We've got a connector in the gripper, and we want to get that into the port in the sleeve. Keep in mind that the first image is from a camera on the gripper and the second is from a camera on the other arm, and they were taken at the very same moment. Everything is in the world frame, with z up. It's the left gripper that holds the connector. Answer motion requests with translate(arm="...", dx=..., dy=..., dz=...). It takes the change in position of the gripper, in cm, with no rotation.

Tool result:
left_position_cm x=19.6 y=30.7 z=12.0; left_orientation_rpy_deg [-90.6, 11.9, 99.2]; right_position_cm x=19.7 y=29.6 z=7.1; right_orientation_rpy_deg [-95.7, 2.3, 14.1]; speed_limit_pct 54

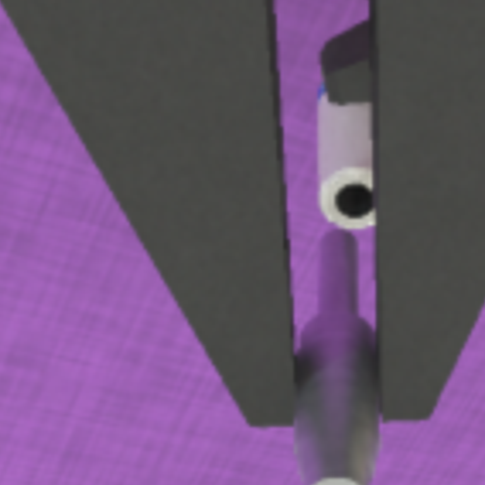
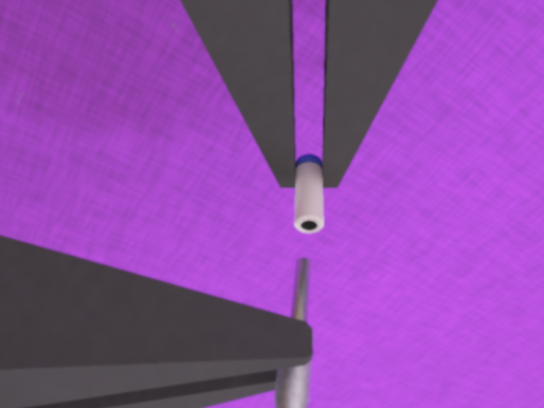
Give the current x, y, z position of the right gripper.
x=19.7 y=29.6 z=7.1
